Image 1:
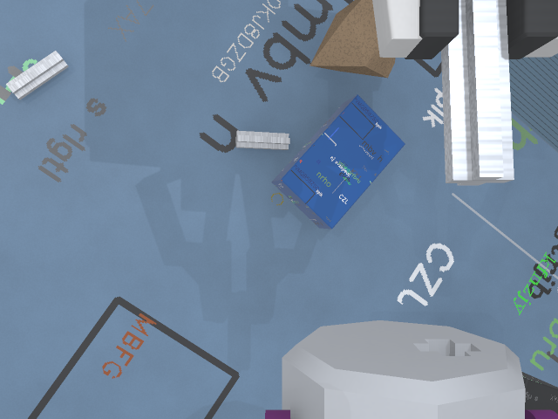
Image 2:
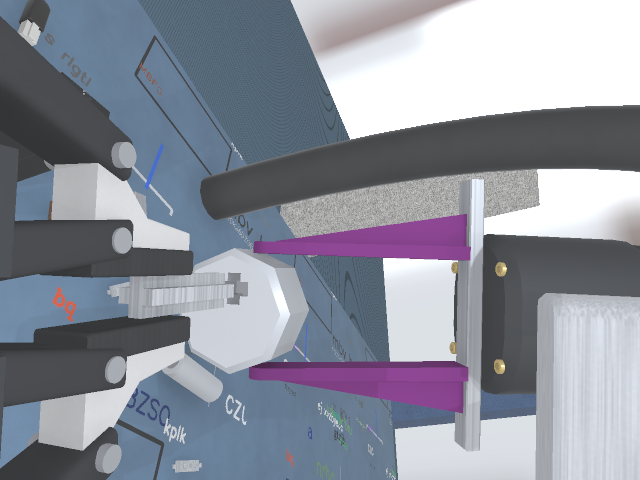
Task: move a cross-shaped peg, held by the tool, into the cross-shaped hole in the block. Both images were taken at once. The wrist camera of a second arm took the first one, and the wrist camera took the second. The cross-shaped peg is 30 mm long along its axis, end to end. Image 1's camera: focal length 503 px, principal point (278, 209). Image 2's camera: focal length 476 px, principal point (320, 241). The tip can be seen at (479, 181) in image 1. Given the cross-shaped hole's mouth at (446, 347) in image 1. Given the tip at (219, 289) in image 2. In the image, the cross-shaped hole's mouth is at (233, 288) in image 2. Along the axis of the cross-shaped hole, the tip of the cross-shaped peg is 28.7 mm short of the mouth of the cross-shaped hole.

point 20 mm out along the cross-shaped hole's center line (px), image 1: (446, 233)
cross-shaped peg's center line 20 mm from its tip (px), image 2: (168, 293)
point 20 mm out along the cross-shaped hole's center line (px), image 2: (201, 291)
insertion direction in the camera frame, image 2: [0.30, 0.05, 0.95]
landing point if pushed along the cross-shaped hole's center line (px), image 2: (263, 285)
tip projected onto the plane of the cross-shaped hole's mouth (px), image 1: (478, 366)
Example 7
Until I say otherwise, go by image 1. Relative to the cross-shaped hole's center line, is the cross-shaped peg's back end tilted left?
yes
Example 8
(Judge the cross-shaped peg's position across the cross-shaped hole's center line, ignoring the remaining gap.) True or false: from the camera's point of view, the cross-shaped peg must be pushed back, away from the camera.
True
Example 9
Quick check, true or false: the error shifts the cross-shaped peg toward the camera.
True
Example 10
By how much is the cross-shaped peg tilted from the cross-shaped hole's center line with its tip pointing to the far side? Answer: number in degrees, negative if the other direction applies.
-5.1
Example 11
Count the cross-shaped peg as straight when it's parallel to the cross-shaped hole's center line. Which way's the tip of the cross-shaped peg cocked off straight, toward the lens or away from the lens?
Toward
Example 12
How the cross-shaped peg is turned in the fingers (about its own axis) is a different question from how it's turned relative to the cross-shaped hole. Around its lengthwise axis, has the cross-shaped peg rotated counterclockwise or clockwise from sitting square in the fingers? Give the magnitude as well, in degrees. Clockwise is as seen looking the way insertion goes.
0.0°
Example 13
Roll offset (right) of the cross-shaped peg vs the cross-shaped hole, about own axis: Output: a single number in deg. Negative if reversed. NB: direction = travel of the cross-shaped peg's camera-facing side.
0.0
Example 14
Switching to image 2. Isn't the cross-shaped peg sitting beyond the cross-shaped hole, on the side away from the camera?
No
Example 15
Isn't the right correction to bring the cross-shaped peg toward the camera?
No
